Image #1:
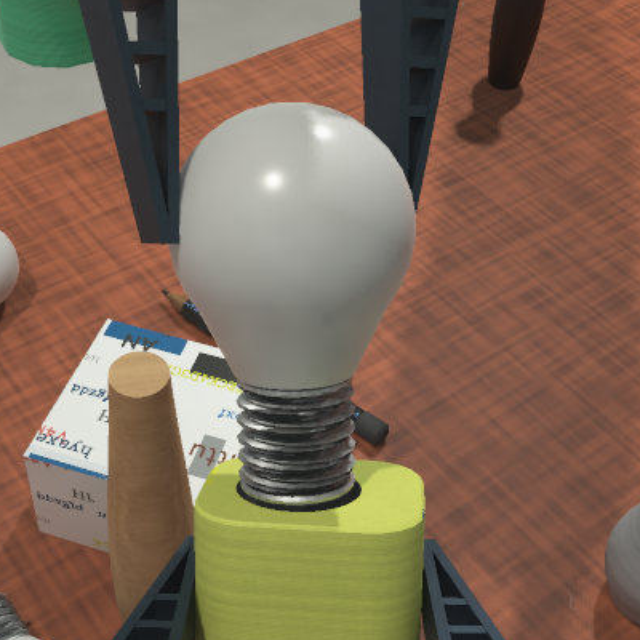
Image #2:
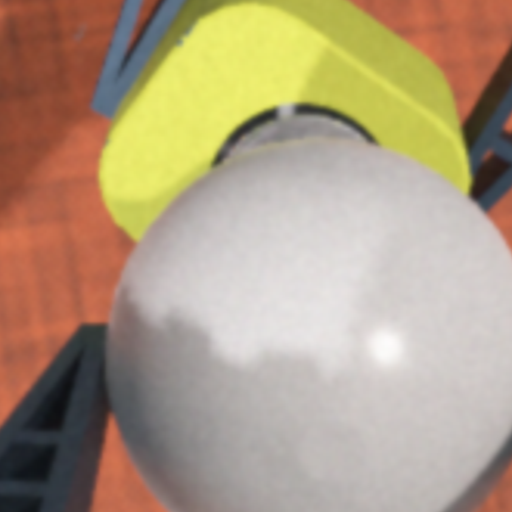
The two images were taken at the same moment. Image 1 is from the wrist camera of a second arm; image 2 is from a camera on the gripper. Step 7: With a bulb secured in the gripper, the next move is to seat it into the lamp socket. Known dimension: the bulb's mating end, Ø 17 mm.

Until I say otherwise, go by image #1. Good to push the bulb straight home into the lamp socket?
No. Swing the bulb's back end 2° right, pivoting on its leading end. Then push it straight in.
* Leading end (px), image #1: (297, 484)
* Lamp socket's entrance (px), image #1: (298, 487)
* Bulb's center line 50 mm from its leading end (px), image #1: (289, 134)
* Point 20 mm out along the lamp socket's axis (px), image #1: (300, 353)
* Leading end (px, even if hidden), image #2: (303, 194)
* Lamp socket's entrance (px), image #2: (300, 192)
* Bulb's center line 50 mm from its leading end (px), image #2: (329, 425)
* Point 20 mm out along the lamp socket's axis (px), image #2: (299, 269)
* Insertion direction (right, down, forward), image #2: [0.01, -0.23, 0.97]
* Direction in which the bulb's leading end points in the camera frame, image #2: [-0.03, -0.24, 0.97]
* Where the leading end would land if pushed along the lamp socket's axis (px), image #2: (303, 192)
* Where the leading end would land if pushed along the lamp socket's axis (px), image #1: (297, 488)

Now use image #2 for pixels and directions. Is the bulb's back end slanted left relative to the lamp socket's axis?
No

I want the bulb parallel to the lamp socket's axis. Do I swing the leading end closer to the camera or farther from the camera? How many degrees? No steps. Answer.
0°
